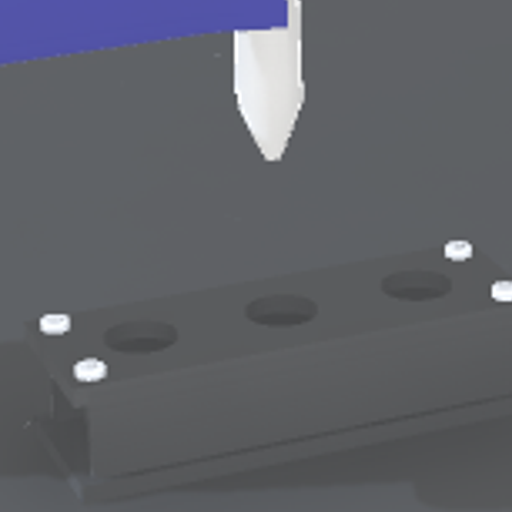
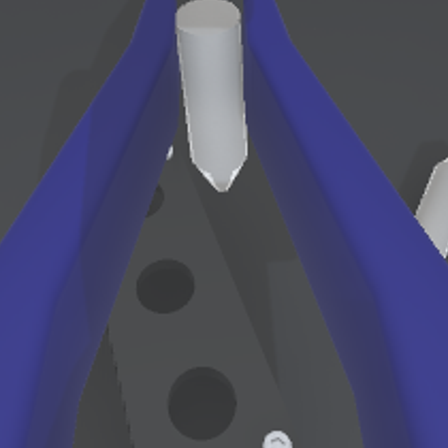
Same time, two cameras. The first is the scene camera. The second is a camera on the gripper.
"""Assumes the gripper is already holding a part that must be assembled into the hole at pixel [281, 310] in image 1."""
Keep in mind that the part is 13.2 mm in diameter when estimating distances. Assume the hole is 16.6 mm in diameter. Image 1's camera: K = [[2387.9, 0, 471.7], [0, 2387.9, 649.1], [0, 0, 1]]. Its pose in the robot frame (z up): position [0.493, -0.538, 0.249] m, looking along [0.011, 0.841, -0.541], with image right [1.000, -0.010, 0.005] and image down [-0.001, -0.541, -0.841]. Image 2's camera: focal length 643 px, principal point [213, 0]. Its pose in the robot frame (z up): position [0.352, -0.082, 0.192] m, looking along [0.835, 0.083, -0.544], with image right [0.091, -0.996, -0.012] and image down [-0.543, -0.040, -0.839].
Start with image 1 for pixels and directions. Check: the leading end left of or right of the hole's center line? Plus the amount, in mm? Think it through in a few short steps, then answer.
Leading end at [272, 157], hole at [281, 310]
Gap along the axis ≈ 41.4 mm
Pushed straight in, it lands at [280, 341]
Its miss has a component of 2.6 px left
Scale that way ≈ 4.63 px/mm
Offset = 2.6 / 4.63 = 0.6 mm
Answer: 0.6 mm left

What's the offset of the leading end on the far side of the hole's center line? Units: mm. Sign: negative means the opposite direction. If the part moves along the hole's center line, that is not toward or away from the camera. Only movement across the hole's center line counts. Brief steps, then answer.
Image 1: leading end at [272, 157], hole at [281, 310]
Image 2: leading end at [222, 186], hole at [165, 285]
Let g be the gap along the axis, d the offset away from image 1's camera, and s the offset to the right in image 1
s ≈ -0.6 mm
In image 1 it looks 31.0 mm out along the axis: 0.91 g + 0.42 d = 31.0
In image 2 it looks 15.7 mm across the axis (right is positive): -0.99 d + 0.16 s = 15.7
Solving: g = 41.4 mm, d = -16.0 mm
Answer: -16.0
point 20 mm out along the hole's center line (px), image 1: [278, 224]
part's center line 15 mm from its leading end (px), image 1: [269, 85]
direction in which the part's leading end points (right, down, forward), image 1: [0.00, 0.87, 0.49]
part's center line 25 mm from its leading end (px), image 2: [215, 110]
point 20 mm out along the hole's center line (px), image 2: [161, 240]
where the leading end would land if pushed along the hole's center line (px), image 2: [222, 287]

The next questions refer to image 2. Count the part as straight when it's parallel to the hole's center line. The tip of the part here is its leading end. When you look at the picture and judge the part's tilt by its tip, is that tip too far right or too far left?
The tip is too far right.

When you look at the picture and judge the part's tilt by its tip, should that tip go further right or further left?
The tip should go further left.
